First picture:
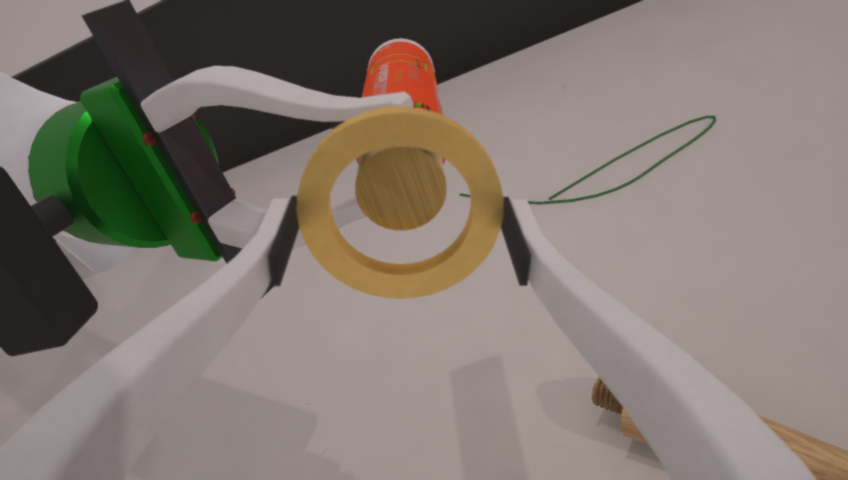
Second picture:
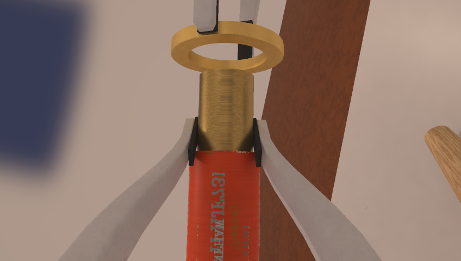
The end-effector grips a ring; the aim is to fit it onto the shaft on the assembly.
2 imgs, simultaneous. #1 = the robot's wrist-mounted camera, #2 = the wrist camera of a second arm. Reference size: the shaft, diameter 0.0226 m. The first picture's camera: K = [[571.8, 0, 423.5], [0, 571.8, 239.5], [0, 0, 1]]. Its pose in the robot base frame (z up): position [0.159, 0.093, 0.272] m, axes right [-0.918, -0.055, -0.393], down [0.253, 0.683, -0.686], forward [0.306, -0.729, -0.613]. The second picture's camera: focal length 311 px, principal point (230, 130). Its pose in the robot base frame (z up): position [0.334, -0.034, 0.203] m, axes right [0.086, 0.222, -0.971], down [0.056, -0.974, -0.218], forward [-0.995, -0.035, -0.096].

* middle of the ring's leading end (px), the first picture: (400, 204)
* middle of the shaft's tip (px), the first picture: (400, 190)
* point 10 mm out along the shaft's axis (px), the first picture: (400, 208)
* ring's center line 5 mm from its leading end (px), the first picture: (400, 214)
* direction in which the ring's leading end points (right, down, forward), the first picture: [-0.03, -0.49, 0.87]
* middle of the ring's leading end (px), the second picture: (227, 58)
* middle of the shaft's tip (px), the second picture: (226, 76)
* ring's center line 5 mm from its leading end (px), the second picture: (227, 47)
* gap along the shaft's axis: 8 mm
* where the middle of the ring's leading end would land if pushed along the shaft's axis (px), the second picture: (226, 76)
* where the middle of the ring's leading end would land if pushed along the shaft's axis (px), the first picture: (400, 190)
